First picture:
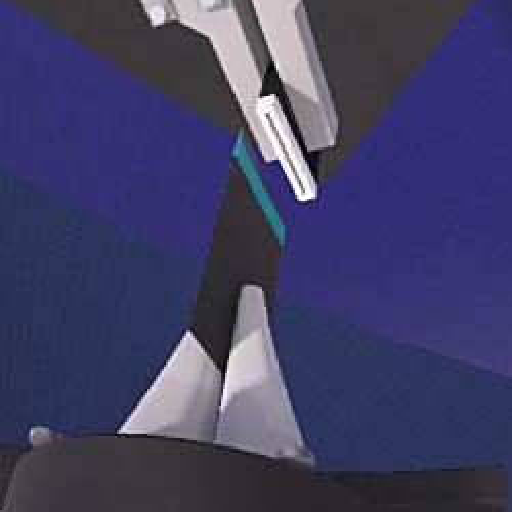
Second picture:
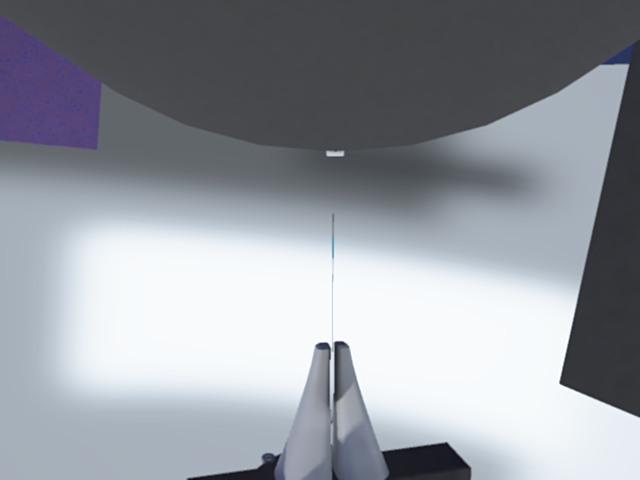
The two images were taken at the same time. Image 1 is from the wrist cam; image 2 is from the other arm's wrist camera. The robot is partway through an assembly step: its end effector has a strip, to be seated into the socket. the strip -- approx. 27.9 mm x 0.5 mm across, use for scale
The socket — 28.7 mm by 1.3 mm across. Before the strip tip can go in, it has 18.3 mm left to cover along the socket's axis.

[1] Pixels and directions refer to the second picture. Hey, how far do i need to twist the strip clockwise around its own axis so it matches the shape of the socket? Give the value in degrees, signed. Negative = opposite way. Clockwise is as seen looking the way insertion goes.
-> 0

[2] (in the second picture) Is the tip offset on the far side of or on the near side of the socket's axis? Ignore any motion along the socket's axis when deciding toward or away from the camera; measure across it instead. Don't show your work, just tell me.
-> Near side

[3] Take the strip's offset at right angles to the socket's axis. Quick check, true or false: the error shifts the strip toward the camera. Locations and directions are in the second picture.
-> True

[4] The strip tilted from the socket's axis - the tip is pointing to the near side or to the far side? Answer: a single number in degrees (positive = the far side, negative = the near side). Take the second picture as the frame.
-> 1

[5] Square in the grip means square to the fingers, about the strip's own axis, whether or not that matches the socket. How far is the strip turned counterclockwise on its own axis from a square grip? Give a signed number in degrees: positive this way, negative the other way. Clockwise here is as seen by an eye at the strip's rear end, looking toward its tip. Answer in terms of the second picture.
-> 16

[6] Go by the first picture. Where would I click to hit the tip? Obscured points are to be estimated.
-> (264, 175)

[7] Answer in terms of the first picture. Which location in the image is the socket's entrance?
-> (286, 156)

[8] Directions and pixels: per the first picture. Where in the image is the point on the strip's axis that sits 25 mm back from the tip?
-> (249, 248)

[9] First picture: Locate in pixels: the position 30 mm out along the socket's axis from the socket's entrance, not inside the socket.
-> (274, 233)

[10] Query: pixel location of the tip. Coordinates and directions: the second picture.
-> (333, 217)

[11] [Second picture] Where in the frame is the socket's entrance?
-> (335, 155)

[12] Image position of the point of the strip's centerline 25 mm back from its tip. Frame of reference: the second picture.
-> (332, 299)

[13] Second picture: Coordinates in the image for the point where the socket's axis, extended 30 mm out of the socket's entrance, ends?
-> (334, 251)

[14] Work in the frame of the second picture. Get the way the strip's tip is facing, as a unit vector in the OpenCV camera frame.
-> [0.00, -0.99, -0.14]

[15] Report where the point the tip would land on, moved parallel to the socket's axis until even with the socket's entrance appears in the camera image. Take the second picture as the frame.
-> (333, 155)

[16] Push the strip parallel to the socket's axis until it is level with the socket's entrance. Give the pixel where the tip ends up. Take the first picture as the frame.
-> (273, 131)
